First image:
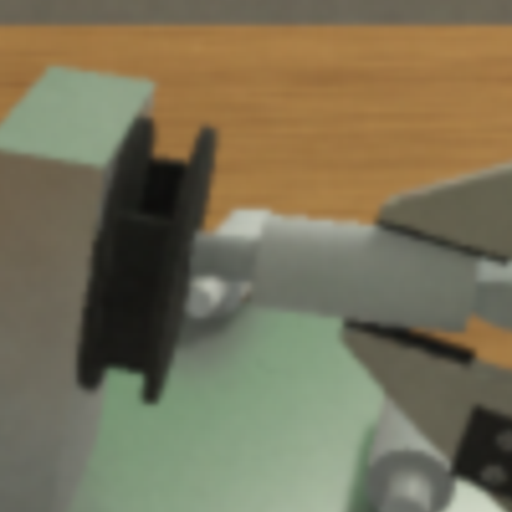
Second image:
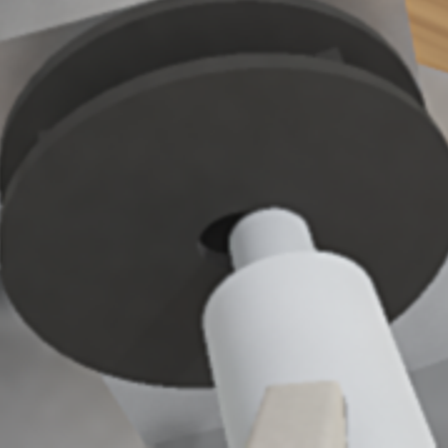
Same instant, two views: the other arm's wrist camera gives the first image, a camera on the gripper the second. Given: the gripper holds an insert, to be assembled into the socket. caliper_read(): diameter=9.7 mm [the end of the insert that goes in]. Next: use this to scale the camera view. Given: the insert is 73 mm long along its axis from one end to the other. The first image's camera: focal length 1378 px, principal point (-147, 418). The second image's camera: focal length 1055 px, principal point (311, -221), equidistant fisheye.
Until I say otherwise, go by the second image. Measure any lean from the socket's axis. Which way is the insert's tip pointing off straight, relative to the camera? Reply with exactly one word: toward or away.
away

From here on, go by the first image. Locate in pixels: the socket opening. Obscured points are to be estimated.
(188, 258)

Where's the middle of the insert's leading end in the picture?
(193, 254)

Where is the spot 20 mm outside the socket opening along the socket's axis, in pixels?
(286, 276)

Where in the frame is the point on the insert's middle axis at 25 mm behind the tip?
(315, 268)

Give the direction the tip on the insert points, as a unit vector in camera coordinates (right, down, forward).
[-0.94, -0.15, 0.31]

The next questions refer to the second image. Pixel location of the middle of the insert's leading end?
(268, 237)

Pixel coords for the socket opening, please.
(240, 240)

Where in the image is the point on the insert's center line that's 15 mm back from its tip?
(293, 323)

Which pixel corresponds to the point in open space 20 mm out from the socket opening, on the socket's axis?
(273, 366)

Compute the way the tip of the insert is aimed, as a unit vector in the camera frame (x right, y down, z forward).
[-0.21, -0.30, 0.93]

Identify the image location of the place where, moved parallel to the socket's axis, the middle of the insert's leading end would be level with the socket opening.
(267, 234)

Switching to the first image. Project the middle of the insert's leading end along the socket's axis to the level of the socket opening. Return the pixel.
(190, 253)

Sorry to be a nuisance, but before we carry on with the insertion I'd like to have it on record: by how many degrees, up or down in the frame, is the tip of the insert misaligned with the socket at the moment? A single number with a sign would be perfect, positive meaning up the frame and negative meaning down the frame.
-3.9°

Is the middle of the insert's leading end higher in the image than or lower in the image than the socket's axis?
Higher

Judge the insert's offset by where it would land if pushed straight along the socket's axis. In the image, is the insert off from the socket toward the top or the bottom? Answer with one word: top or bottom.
top
